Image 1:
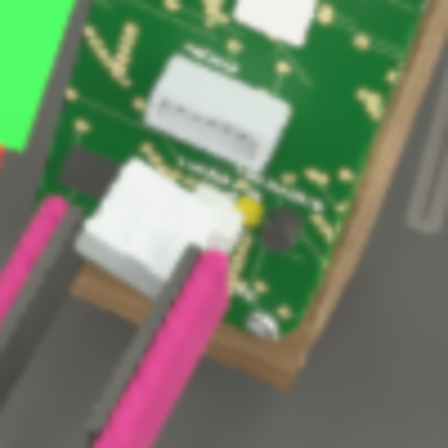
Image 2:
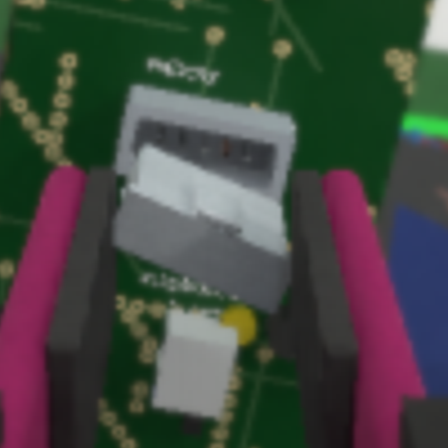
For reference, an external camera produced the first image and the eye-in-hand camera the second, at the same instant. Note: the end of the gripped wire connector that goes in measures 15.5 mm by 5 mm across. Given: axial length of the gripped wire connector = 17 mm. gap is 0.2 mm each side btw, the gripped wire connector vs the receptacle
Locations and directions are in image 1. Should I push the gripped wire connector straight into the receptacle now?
No. Roll the gripped wire connector 13° counterclockwise, as seen from its tail end. Then slide it straight in.

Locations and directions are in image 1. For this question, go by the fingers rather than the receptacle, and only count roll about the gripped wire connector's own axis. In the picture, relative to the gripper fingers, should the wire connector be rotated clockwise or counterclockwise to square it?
It should be rotated counterclockwise.
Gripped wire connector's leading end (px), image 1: (171, 192)
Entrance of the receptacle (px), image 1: (207, 130)
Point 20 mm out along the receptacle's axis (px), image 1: (155, 221)
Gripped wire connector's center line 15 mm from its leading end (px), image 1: (131, 261)
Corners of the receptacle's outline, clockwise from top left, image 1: (162, 98), (259, 141), (252, 163), (155, 119)
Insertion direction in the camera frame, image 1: [0.52, -0.67, 0.53]
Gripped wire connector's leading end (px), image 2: (203, 194)
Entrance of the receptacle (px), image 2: (204, 154)
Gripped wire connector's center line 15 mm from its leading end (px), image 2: (202, 246)
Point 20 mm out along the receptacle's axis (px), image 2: (203, 215)
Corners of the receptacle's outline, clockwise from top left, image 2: (138, 117), (280, 145), (269, 191), (129, 163)
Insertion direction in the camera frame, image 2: [0.02, -0.34, 0.94]
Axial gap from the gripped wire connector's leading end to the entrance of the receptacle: 13.8 mm
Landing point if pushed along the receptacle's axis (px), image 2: (204, 154)
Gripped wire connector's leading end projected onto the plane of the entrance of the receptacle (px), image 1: (207, 130)
